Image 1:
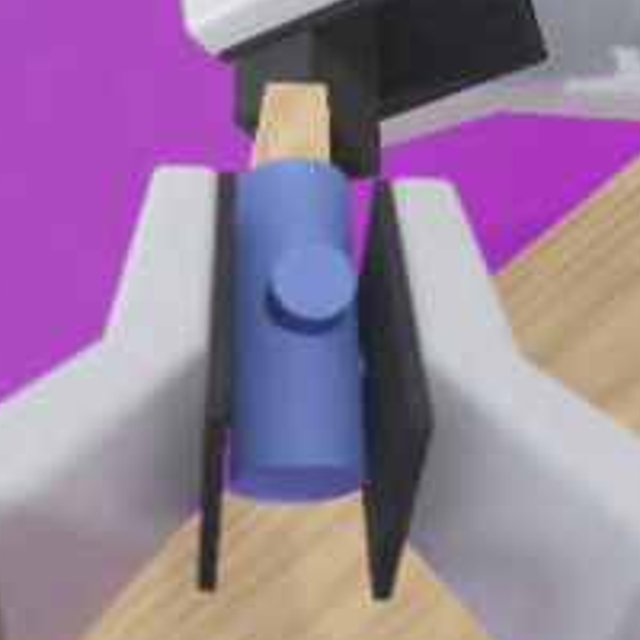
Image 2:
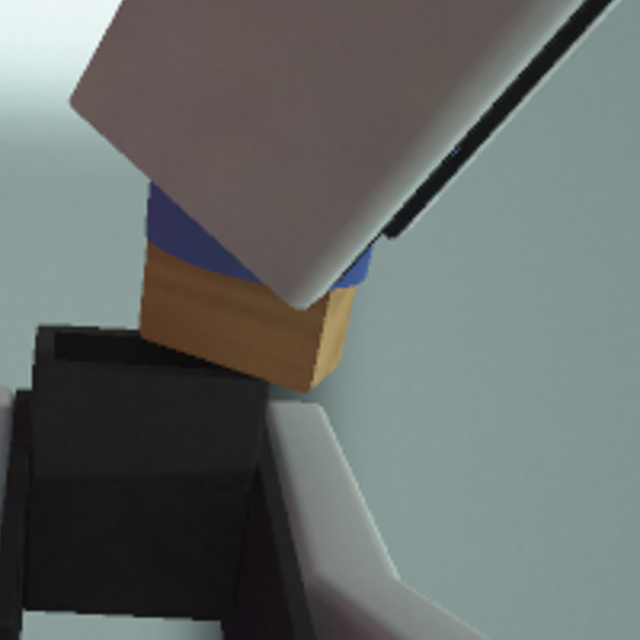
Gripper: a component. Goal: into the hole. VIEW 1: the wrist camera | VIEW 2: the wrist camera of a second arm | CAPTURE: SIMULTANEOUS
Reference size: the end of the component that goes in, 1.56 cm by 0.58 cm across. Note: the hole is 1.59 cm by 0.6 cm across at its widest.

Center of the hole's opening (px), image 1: (309,148)
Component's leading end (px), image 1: (285,122)
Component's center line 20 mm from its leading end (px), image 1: (291,305)
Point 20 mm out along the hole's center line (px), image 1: (307,324)
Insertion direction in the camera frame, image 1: [0.04, -0.92, 0.39]
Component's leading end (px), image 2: (236,353)
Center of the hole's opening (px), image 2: (149,350)
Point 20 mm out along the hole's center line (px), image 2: (174,103)
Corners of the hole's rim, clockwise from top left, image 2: (55,331), (239,342), (249,371), (53,360)
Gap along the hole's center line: 0.5 mm
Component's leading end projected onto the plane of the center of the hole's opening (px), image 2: (235,358)
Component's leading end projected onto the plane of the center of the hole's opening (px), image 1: (286,118)

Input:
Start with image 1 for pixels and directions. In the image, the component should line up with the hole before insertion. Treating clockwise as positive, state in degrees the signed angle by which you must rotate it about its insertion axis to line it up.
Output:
-34°

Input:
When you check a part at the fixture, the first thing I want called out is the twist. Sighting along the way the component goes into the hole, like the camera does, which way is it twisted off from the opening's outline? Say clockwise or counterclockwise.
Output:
clockwise

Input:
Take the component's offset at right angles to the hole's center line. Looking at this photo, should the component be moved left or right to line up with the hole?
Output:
It should be moved right.

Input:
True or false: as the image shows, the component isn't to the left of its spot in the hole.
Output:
False

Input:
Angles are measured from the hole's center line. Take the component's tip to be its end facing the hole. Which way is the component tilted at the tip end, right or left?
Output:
Left

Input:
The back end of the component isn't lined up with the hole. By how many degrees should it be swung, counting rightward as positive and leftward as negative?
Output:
-3°

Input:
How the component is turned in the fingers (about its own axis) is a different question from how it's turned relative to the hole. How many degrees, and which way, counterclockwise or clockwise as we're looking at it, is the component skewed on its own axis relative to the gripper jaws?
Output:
3 degrees clockwise

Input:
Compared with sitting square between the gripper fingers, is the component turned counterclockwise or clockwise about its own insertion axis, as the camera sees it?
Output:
Clockwise

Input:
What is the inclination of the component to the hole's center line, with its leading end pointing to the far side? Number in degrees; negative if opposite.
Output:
1

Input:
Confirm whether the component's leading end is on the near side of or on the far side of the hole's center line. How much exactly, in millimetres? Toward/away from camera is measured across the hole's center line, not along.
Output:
6.6 mm to the near side
